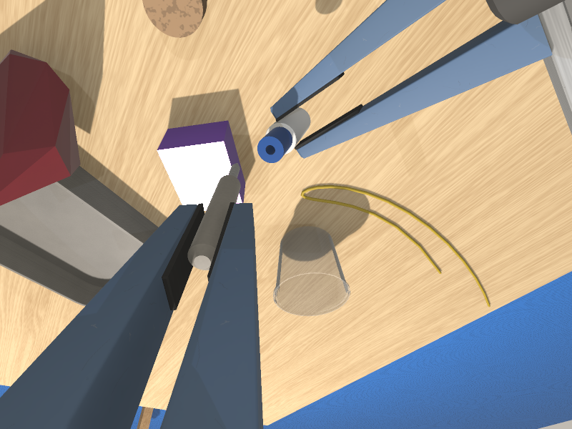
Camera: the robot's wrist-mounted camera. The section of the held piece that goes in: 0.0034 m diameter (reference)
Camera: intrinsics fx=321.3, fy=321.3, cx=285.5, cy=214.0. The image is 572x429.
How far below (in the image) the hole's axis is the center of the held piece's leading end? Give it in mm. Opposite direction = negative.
6.6
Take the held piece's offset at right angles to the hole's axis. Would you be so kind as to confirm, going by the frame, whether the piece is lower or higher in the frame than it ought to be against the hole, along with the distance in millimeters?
Lower, 6.6 mm
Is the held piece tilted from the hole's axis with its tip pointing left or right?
left
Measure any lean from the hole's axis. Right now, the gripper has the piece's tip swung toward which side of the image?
Left
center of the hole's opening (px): [270, 150]
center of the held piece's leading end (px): [237, 163]
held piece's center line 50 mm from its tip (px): [214, 228]
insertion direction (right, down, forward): [0.24, -0.47, 0.85]
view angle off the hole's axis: 24°
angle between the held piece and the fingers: 0°
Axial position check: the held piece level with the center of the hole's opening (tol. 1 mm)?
yes
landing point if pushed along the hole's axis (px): [237, 163]
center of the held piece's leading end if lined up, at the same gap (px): [270, 150]
